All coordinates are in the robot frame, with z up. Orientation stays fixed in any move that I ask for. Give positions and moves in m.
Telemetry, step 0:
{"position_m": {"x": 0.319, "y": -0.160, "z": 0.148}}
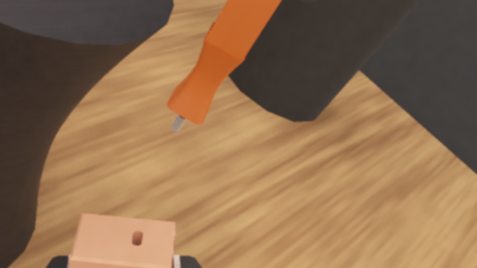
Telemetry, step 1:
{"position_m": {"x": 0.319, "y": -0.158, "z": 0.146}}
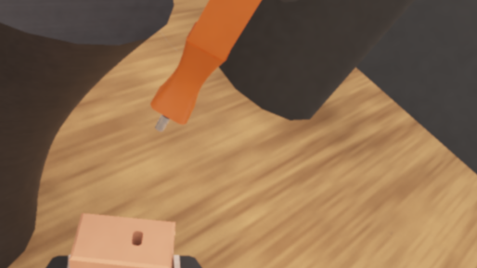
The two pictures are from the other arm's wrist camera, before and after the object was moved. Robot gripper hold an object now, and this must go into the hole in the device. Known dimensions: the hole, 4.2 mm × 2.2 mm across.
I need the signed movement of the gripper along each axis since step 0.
{"x": 0.000, "y": 0.002, "z": -0.002}

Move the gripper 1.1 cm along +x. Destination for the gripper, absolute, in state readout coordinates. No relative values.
{"x": 0.330, "y": -0.158, "z": 0.146}
